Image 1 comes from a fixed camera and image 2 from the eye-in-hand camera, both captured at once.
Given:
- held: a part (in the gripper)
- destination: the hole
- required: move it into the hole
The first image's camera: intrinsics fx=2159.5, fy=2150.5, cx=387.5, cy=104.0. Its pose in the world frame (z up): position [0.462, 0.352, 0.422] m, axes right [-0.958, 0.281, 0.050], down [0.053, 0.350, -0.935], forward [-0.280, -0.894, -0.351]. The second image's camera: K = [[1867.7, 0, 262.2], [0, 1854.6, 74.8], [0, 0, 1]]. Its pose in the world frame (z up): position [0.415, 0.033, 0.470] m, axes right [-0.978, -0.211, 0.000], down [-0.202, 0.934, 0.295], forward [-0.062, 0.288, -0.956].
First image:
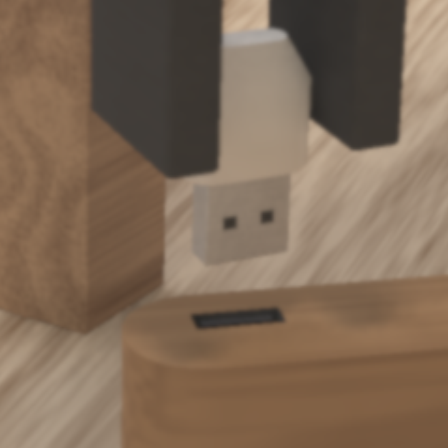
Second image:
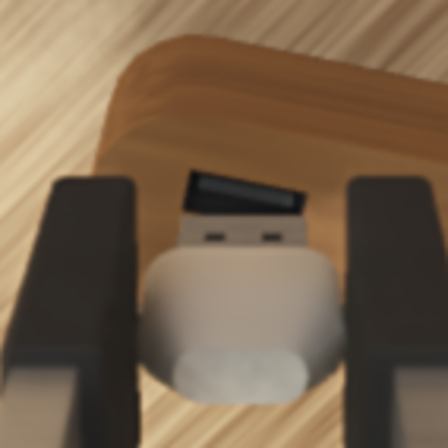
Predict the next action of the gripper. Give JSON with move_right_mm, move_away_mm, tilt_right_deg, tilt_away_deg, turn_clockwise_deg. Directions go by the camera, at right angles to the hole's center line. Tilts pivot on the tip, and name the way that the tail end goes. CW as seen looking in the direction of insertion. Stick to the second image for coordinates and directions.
{"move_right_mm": 0.0, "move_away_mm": 0.1, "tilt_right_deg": 0, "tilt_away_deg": 0, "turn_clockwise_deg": 12}
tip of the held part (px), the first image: (240, 253)
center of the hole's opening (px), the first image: (238, 318)
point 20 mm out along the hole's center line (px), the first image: (242, 179)
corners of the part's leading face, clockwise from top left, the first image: (191, 253), (273, 239), (288, 252), (205, 267)
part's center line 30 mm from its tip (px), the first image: (246, 37)
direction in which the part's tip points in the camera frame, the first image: [-0.05, 0.94, 0.35]
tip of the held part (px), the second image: (243, 236)
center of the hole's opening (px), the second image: (244, 202)
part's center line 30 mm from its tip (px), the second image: (240, 376)
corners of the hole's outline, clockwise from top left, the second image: (189, 168), (308, 192), (298, 234), (180, 211)
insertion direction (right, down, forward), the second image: [0.00, -0.29, 0.96]
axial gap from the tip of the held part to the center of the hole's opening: 9.5 mm
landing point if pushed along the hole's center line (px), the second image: (244, 201)
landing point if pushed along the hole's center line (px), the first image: (238, 318)
